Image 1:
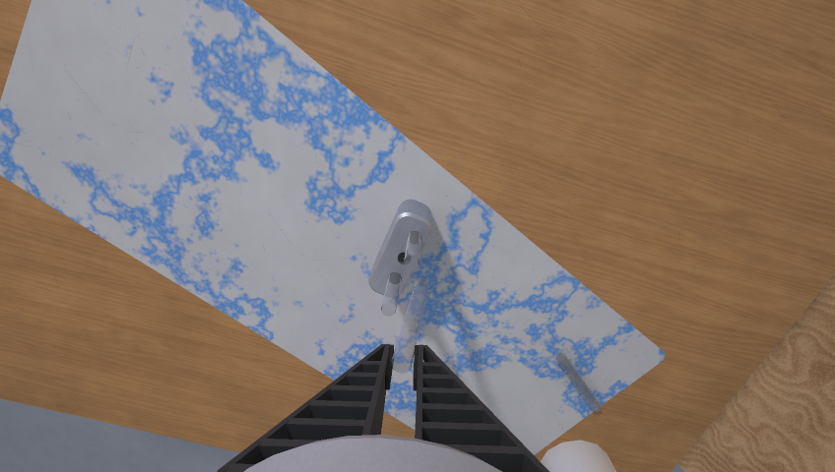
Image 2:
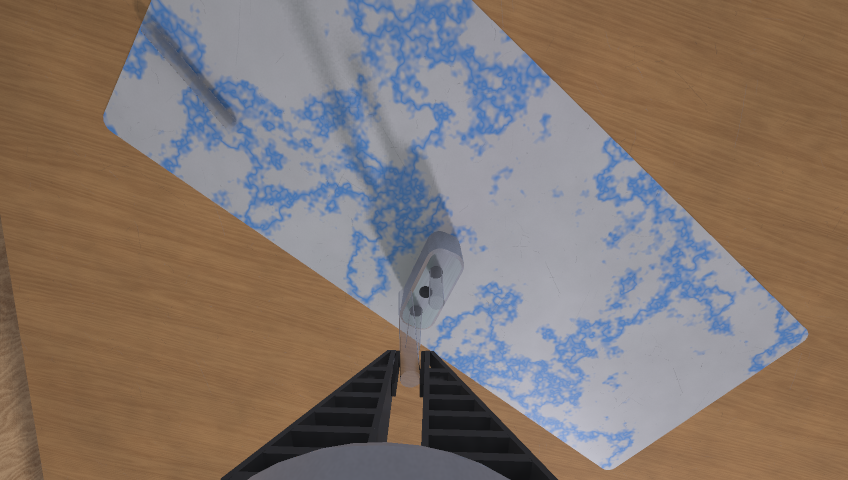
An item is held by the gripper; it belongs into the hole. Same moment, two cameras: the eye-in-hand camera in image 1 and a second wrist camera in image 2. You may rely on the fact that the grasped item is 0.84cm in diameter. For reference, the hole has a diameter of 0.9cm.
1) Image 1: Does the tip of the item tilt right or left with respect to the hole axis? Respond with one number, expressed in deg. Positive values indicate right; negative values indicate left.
+6.4

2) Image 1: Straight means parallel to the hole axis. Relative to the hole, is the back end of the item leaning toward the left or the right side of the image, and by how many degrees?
Toward the left side, 6.4 degrees

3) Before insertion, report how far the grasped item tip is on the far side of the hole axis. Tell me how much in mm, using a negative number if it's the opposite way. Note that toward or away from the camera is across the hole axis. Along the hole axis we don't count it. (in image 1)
+8
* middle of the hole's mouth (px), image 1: (404, 258)
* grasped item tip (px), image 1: (422, 284)
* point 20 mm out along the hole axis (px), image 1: (402, 272)
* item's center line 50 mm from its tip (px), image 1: (408, 335)
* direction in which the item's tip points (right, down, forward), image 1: [0.14, -0.33, 0.93]
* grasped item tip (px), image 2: (405, 293)
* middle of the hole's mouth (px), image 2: (425, 292)
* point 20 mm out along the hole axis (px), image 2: (425, 308)
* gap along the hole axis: 18 mm
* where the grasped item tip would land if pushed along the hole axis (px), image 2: (407, 279)
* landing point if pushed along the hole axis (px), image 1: (422, 271)
